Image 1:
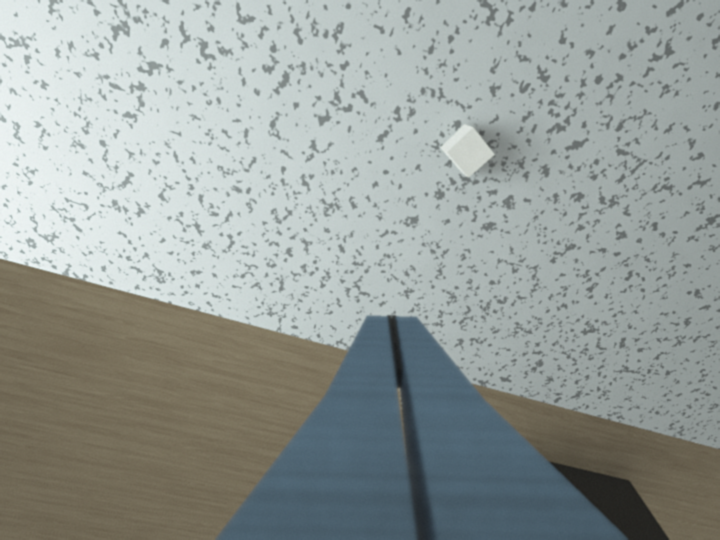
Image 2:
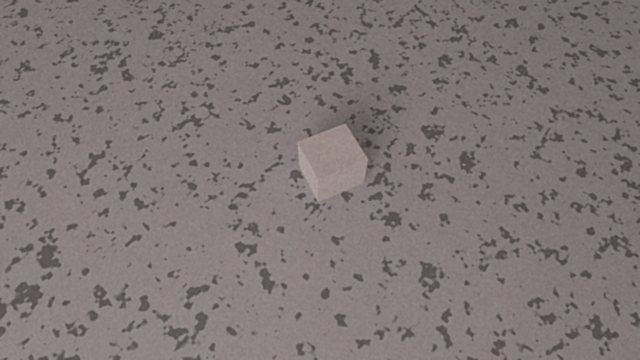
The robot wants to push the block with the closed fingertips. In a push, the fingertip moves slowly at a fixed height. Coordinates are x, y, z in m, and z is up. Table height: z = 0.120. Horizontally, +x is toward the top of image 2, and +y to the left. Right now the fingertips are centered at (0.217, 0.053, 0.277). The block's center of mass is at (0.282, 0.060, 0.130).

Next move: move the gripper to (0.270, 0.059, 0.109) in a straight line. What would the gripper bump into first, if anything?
The block
